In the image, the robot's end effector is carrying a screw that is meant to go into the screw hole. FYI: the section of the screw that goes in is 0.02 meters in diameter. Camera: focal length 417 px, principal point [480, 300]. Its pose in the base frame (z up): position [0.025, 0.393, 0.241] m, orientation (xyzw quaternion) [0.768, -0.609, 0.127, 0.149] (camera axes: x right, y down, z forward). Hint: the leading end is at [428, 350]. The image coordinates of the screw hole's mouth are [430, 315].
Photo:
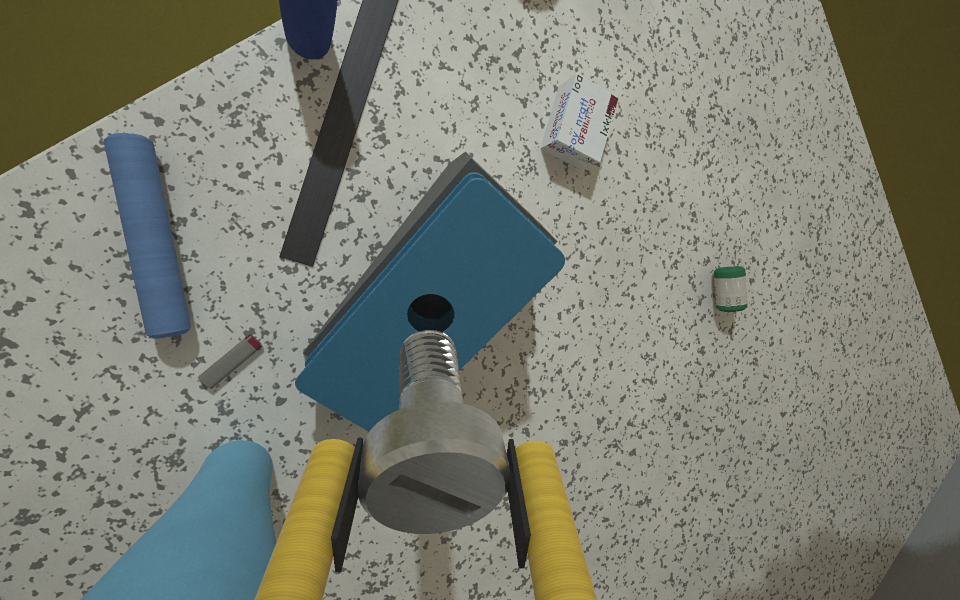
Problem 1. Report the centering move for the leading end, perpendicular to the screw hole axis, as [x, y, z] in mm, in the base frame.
[-4.9, -2.3, -1.6]

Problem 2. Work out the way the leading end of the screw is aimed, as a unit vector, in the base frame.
[0.51, -0.07, -0.86]

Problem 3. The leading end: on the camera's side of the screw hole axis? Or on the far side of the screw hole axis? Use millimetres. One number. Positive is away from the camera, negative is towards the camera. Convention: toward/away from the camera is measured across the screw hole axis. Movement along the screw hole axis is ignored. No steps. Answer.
-6

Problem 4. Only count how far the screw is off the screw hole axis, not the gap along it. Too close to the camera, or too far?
Too close.

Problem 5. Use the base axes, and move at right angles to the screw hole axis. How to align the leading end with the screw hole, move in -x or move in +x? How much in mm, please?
5 mm -x

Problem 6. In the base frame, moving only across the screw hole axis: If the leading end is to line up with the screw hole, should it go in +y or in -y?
-y

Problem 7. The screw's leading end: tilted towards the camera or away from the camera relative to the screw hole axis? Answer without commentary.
Towards

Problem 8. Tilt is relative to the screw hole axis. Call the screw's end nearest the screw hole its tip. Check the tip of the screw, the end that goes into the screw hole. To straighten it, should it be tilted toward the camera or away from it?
Away from it

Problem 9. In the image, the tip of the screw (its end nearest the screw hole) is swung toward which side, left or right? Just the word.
left
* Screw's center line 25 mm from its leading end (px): [431, 403]
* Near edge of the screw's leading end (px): [428, 330]
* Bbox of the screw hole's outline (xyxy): [407, 294, 454, 336]
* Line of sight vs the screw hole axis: 26°
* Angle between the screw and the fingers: 8°
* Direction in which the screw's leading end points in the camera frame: [-0.14, -0.55, 0.82]
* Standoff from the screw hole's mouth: 39 mm
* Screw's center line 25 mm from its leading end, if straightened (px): [427, 393]
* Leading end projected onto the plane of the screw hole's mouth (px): [429, 304]
